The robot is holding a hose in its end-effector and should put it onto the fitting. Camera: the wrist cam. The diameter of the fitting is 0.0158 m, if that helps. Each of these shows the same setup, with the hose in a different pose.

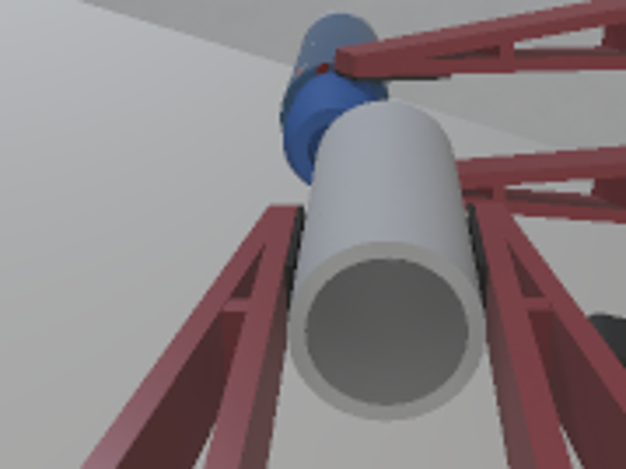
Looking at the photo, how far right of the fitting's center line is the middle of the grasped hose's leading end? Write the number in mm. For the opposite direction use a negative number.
7.2

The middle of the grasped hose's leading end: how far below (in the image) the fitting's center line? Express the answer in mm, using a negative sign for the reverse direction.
1.6

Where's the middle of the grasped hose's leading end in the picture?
[385, 166]

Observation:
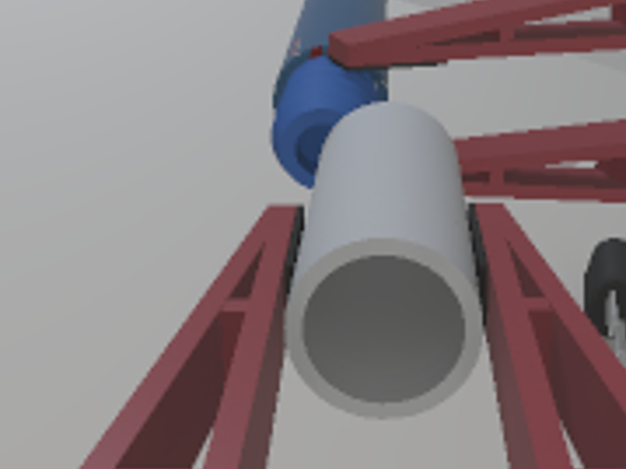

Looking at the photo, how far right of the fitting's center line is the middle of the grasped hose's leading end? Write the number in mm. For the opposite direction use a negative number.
9.6

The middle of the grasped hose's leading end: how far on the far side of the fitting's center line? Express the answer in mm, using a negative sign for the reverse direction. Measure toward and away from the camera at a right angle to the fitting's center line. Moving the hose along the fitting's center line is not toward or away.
1.9

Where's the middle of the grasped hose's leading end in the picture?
[388, 168]

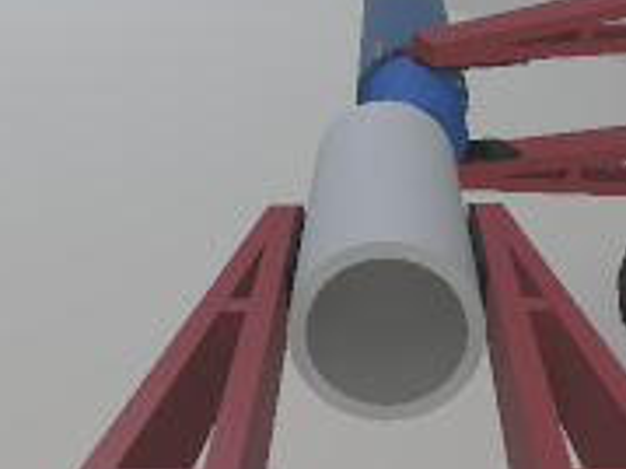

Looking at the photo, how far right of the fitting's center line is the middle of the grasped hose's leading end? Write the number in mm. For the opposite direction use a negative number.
-4.6

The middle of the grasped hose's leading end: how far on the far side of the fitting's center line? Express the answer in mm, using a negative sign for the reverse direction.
1.2

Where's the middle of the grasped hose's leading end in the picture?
[385, 166]

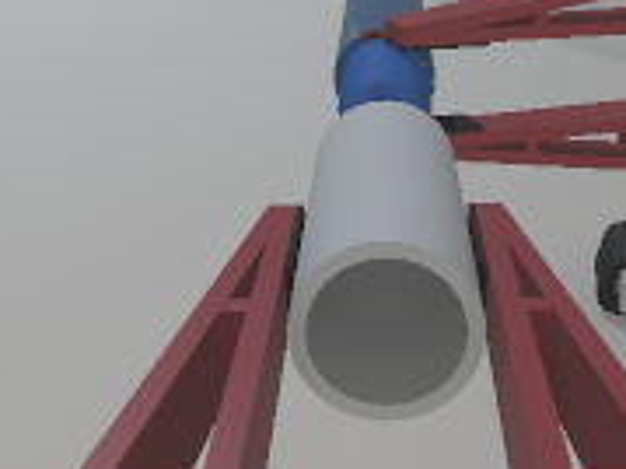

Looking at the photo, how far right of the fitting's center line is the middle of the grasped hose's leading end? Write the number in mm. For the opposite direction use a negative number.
0.0

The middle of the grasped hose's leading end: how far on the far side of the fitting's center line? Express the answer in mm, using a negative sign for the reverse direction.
0.0

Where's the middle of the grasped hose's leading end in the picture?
[385, 166]

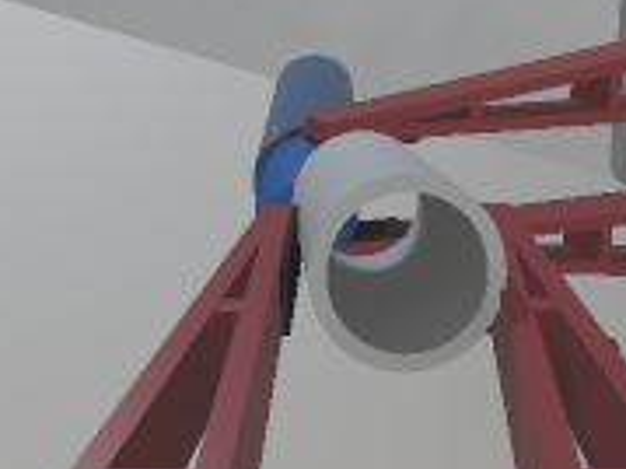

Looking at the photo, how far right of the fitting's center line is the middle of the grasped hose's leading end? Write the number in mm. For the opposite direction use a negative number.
8.2

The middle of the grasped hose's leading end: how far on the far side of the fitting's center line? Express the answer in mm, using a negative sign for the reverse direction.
-4.5

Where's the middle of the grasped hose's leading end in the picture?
[361, 200]

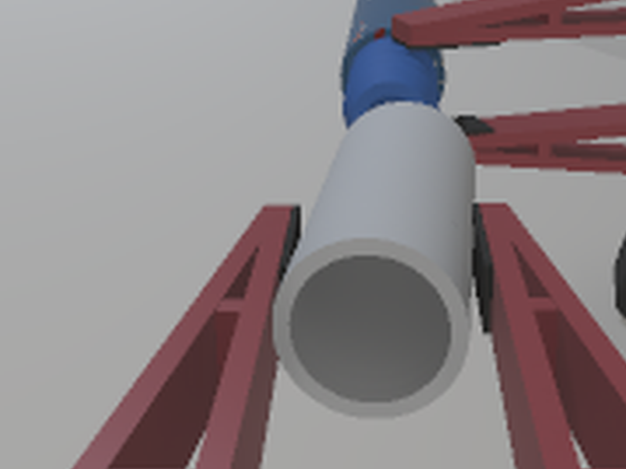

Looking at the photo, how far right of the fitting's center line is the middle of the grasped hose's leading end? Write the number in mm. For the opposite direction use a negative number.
2.5

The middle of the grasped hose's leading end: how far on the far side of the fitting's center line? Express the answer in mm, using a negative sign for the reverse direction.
1.7

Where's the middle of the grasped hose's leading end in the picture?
[405, 167]

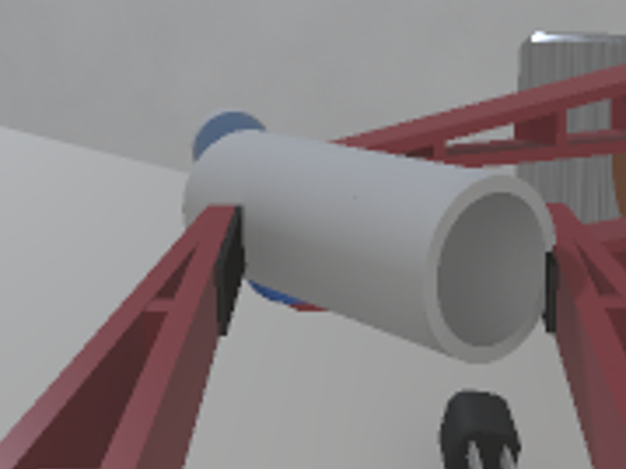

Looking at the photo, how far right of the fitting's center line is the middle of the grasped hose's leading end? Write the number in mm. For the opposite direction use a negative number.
-8.0

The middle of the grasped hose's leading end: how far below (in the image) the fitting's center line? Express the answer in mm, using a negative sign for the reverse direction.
-10.2

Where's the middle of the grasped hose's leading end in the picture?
[244, 200]

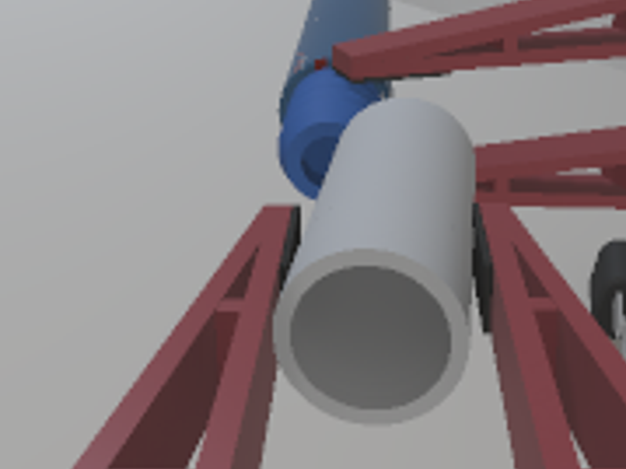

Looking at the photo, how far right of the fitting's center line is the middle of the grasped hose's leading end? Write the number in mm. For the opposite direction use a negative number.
10.9

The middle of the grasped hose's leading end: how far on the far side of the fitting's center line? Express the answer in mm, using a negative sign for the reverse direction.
-0.9

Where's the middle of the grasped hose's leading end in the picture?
[405, 162]
